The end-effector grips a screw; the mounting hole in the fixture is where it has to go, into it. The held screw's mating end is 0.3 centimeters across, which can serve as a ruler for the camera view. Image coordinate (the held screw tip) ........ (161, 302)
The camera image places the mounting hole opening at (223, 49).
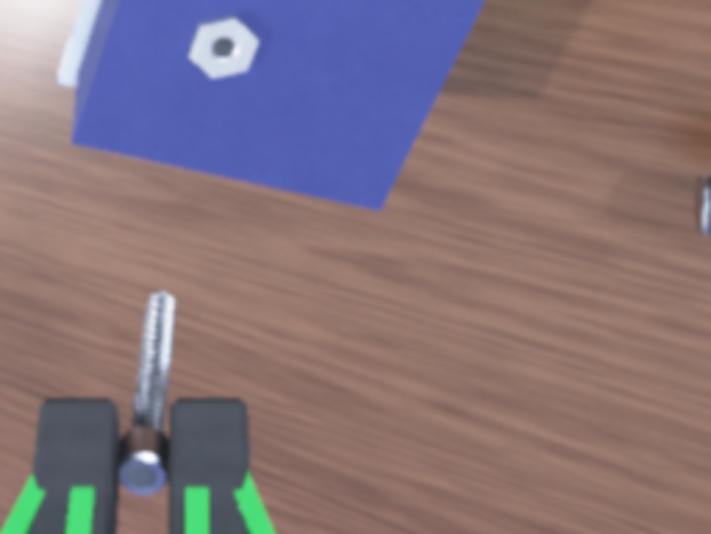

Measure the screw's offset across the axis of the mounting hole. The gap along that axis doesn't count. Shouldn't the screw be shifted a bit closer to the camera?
Yes
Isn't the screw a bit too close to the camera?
No
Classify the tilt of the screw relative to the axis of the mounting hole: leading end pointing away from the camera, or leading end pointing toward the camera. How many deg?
Away, 6°
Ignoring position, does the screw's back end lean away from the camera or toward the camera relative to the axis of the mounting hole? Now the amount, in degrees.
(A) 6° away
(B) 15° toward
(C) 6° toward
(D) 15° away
C
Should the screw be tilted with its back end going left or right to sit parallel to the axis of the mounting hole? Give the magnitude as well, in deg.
Right, 7°
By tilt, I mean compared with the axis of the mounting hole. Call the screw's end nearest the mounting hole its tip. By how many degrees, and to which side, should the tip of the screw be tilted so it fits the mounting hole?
7° to the left
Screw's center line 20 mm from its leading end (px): (142, 475)
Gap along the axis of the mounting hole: 39 mm
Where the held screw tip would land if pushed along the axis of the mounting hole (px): (150, 88)
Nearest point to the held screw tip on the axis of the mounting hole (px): (264, 250)
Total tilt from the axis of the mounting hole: 9°
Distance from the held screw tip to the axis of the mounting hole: 13 mm
